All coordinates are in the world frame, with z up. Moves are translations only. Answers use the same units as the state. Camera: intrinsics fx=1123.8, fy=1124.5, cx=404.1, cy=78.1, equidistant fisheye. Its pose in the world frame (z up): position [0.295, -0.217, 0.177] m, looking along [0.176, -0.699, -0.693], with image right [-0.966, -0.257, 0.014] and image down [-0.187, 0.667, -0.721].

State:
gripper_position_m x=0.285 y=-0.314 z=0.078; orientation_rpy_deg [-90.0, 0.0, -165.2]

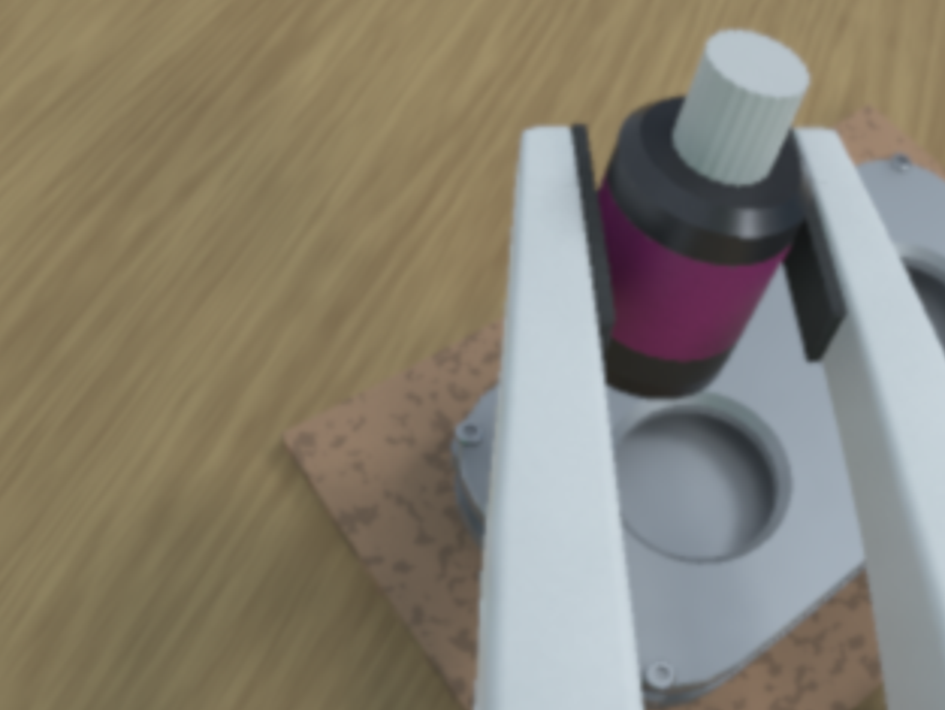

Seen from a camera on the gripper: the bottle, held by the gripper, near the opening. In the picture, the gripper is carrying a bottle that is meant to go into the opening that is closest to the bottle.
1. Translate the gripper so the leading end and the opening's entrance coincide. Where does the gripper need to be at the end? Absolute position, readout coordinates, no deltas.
x=0.270 y=-0.313 z=0.048
